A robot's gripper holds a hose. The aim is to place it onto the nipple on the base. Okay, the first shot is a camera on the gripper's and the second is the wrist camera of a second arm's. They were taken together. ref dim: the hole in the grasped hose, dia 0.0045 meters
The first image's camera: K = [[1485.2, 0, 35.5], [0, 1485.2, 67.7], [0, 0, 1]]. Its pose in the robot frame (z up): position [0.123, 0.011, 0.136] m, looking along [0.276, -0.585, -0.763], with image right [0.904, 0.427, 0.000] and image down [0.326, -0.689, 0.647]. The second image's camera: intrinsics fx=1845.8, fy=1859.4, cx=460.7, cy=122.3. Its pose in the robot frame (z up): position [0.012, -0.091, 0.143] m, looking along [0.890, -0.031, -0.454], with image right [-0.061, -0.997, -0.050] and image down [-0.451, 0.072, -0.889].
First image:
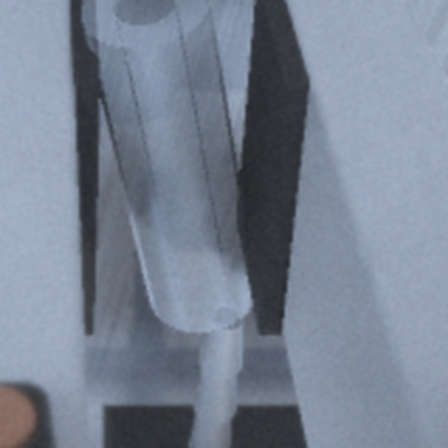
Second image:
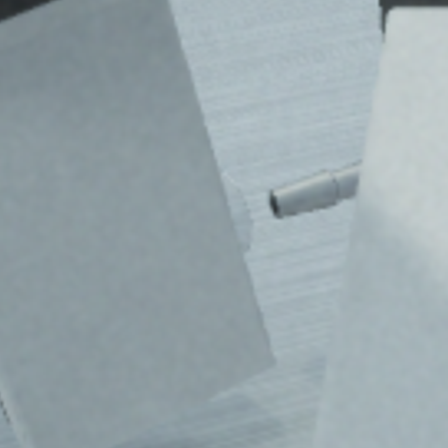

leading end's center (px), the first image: (203,291)
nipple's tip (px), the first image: (226,315)
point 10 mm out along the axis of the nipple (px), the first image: (235,239)
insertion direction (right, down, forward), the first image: [0.00, 0.76, 0.65]
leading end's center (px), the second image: (227,211)
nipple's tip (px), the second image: (273,204)
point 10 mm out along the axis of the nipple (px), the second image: (185,231)
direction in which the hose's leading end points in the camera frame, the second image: [0.76, -0.30, 0.57]
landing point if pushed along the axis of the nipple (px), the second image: (282,195)
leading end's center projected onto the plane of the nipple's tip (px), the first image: (198,336)

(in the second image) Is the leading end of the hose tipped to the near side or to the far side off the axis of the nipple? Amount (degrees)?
11° to the far side

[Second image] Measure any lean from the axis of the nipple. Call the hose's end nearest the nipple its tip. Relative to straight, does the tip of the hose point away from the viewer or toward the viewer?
away

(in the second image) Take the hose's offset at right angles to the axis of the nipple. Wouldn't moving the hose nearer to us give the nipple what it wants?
No

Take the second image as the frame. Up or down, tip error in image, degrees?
Up 5°

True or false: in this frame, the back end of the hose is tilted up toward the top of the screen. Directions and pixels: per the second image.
False

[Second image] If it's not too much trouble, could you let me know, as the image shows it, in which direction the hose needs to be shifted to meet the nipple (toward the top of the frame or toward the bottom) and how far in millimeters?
Toward the bottom of the frame, 0.7 mm
